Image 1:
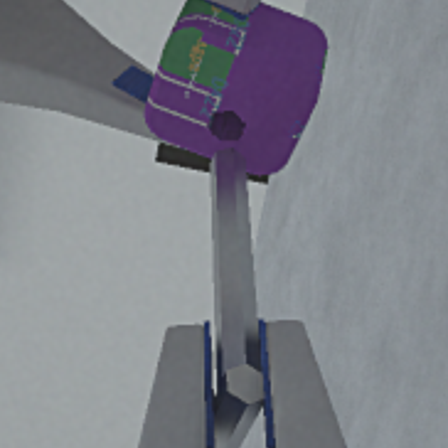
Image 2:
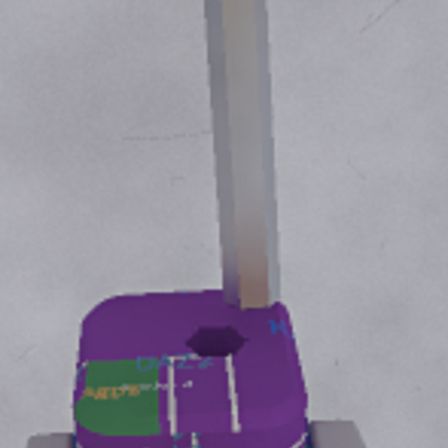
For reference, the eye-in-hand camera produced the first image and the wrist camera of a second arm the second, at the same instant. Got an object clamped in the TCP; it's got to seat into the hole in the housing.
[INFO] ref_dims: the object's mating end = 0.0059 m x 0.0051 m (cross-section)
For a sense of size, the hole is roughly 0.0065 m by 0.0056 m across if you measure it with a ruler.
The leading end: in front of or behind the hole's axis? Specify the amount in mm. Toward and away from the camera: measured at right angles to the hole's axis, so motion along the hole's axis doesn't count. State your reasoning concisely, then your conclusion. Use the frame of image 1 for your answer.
Image 1: leading end at (227, 160), hole at (226, 126)
Image 2: leading end at (252, 303), hole at (215, 340)
Let g be the gap along the axis, d the offset away from image 1's camera, and s the offset to the right in image 1
s ≈ 1.8 mm
In image 1 it looks 5.1 mm out along the axis: 0.59 g + 0.81 d - 0.01 s = 5.1
In image 2 it looks 3.7 mm out along the axis: 0.84 g + 0.06 d + 0.54 s = 3.7
Solving: g = 2.9 mm, d = 4.2 mm
Final answer: behind, 4.2 mm
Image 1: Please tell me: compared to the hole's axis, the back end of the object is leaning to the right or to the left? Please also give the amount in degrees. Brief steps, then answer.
Leading end at (227, 160)
30 mm back along its center line: (235, 299)
If it were straight, that would be at (187, 290)
The difference has a component of 47.8 px to the right
At about 7.34 px/mm, that's 47.8 / 7.34 = 6.5 mm
Its back end leans asin(6.5 / 30) = 13° that way, so its leading end points to the left
Final answer: right, 13°
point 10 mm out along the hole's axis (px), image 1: (214, 163)
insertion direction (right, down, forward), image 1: [0.21, -0.65, 0.73]
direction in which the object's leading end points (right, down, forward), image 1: [0.00, -0.69, 0.73]
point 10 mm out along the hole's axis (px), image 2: (212, 254)
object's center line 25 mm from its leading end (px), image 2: (238, 53)
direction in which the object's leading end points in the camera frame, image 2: [0.09, 0.94, 0.32]
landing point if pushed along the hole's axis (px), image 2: (253, 327)
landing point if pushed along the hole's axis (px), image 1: (230, 149)
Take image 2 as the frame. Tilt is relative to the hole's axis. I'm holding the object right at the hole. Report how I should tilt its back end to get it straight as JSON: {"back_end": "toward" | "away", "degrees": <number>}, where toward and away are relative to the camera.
{"back_end": "toward", "degrees": 12}
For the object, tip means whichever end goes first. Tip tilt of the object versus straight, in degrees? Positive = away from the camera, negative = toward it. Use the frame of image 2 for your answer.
-12°
